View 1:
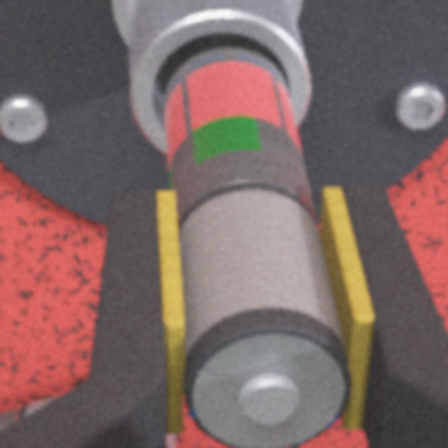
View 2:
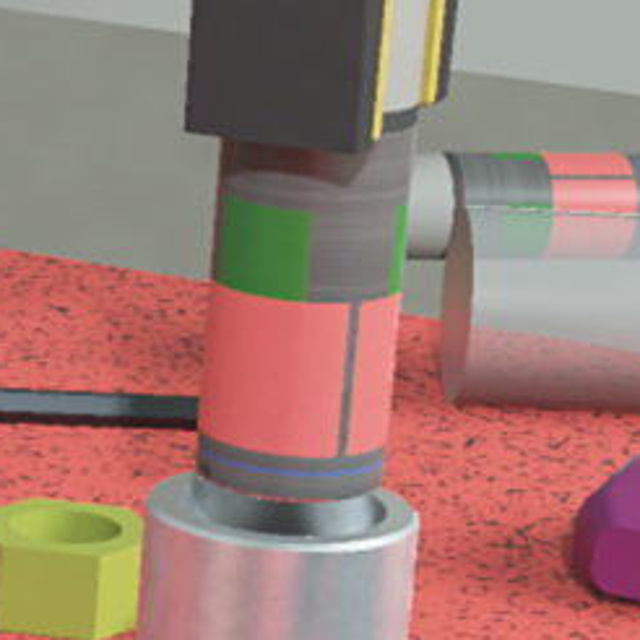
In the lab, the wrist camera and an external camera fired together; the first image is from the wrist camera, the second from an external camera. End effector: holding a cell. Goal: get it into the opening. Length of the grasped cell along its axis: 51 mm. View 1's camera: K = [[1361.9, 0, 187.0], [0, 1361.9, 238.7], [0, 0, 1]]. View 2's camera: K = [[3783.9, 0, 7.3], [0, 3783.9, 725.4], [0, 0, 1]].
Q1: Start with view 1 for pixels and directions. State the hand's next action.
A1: It's lined up and straight, so push it straight in.
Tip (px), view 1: (226, 102)
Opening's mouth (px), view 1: (220, 95)
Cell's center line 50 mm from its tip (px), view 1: (268, 394)
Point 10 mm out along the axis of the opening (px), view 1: (227, 139)
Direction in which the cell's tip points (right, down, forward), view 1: [-0.05, -0.58, 0.81]
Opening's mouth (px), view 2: (281, 504)
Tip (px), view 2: (288, 477)
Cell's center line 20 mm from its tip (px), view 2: (310, 218)
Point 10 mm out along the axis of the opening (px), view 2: (292, 377)
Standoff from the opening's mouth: 2.3 mm
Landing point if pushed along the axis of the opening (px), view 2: (285, 506)
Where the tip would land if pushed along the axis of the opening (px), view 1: (224, 92)
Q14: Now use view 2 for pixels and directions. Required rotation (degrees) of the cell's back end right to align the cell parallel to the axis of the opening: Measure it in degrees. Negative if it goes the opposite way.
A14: 0
